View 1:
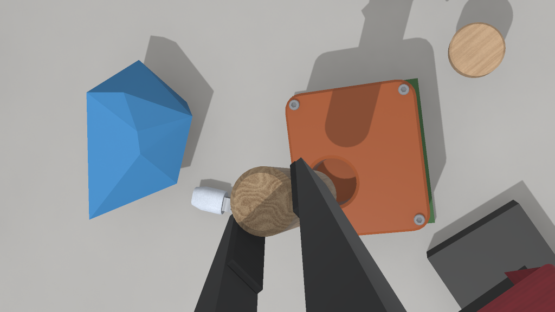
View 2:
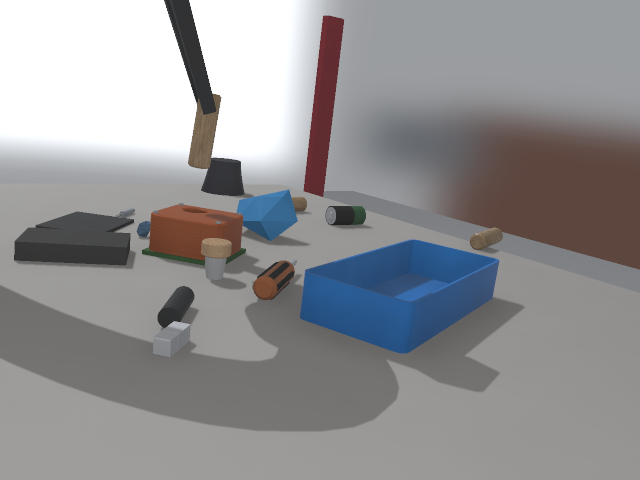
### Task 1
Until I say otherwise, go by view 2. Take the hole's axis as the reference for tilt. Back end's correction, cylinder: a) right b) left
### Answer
b
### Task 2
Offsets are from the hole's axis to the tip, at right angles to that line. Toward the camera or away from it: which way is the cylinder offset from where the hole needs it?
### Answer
Away
